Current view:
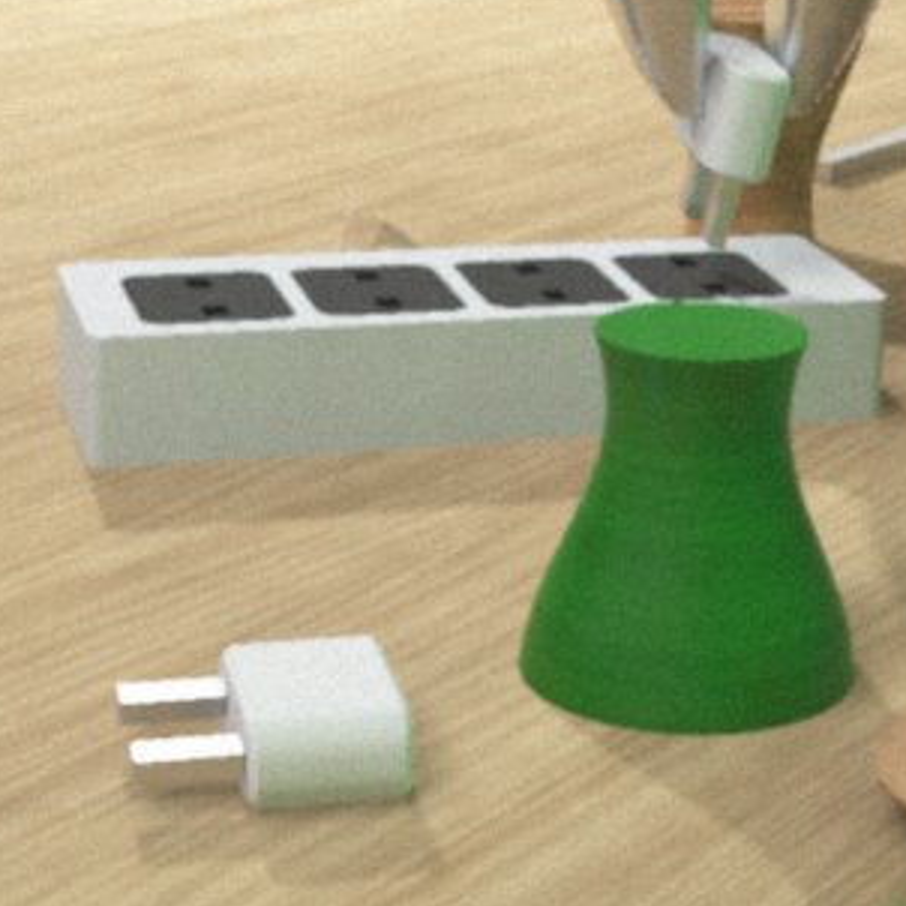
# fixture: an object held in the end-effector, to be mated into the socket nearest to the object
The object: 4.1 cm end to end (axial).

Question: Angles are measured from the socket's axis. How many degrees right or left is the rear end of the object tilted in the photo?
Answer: 11° right.
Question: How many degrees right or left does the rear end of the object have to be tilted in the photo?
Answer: 11° left.
